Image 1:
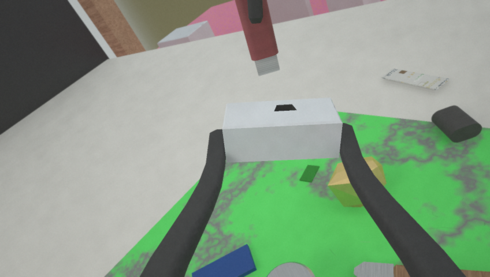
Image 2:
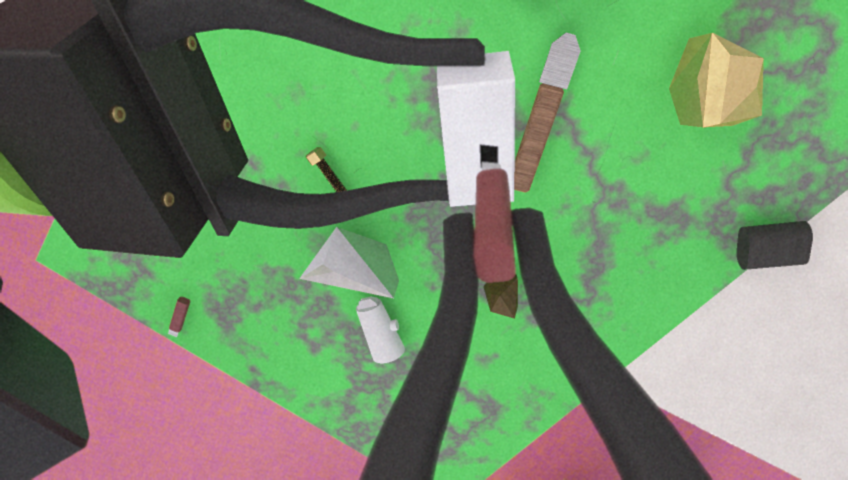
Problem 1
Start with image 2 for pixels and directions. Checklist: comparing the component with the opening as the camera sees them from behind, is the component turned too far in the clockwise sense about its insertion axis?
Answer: No
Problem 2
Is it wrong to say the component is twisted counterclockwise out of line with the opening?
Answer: No
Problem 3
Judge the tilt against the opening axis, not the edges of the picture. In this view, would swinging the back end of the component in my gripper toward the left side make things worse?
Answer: Yes
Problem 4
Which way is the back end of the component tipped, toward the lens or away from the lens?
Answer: Toward the lens
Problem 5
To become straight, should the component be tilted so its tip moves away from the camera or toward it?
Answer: It should be tilted so its tip moves toward the camera.
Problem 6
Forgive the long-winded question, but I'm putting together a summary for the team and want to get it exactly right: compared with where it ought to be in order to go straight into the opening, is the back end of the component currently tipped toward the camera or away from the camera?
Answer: Toward
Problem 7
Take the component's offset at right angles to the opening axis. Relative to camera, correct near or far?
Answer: Far
